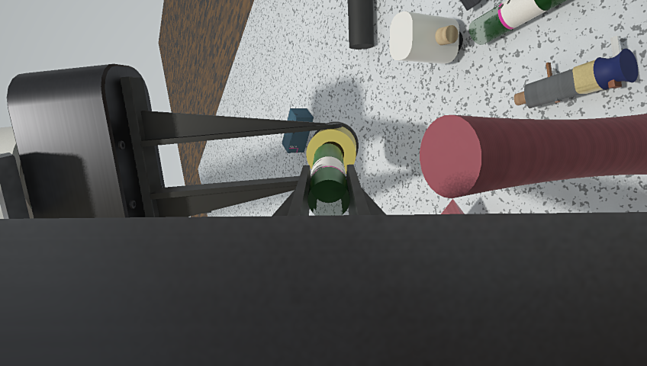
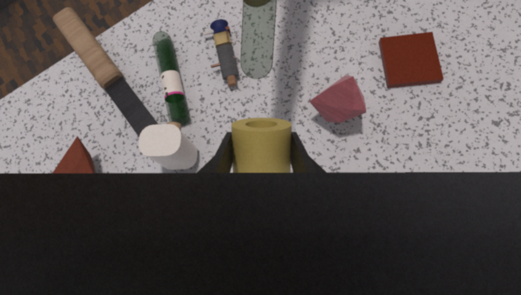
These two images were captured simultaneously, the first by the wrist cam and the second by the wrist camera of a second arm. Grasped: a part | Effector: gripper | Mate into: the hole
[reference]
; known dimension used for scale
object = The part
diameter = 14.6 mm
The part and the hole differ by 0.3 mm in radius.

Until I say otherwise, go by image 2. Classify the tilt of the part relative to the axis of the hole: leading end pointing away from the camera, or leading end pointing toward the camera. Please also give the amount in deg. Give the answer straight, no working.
Toward, 4 degrees

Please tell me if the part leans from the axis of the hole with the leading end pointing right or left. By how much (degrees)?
Left, 4 degrees
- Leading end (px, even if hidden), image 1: (328, 155)
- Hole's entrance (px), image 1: (331, 154)
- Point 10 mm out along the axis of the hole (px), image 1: (329, 156)
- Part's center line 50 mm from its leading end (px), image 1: (328, 179)
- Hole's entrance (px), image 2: (261, 123)
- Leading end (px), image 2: (255, 78)
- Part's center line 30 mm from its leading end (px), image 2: (259, 8)
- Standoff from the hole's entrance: 21.1 mm
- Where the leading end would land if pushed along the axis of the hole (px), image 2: (256, 123)
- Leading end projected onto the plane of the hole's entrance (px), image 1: (330, 150)
